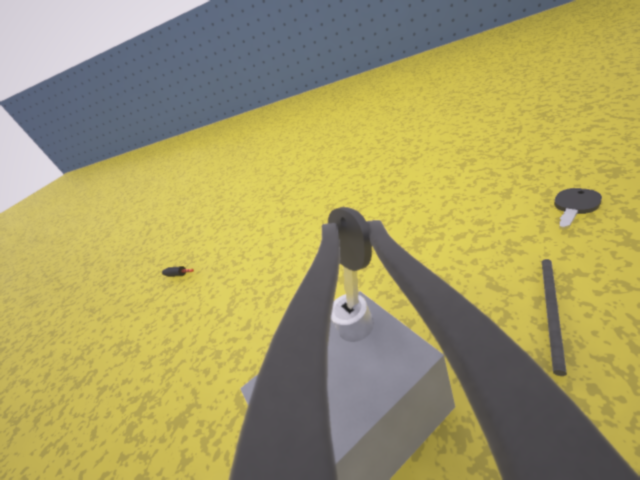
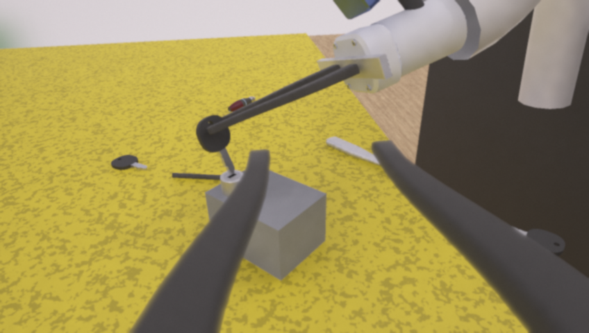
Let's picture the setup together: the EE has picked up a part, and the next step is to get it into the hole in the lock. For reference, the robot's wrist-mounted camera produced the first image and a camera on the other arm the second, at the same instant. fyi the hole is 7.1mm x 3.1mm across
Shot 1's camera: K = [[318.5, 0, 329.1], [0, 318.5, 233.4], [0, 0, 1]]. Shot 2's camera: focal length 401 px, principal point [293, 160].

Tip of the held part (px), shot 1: [351, 306]
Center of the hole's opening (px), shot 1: [347, 308]
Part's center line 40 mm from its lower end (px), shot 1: [347, 220]
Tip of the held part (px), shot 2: [232, 173]
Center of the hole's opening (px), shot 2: [232, 175]
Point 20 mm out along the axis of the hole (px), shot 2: [229, 151]
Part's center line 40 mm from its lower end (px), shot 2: [209, 123]
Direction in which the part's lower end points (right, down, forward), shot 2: [0.36, 0.88, 0.31]
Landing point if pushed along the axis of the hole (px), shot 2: [232, 174]
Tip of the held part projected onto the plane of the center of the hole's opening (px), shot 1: [352, 307]
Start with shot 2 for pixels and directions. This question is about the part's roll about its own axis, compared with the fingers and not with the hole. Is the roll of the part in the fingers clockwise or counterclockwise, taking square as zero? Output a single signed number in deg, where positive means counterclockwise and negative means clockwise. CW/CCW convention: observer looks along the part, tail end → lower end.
32
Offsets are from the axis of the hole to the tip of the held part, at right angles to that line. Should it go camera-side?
Yes.
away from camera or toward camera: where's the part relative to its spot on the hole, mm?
away from camera, 2.2 mm
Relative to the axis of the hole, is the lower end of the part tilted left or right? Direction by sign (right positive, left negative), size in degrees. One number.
17
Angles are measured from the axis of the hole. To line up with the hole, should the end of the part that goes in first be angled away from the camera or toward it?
away
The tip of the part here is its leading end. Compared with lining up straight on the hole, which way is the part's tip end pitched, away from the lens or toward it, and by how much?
Toward the lens, 13°
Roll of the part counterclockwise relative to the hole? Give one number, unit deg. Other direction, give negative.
1
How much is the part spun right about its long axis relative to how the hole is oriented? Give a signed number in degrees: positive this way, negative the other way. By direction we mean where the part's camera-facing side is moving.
1
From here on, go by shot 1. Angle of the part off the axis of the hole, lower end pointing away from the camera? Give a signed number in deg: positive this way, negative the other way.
-12
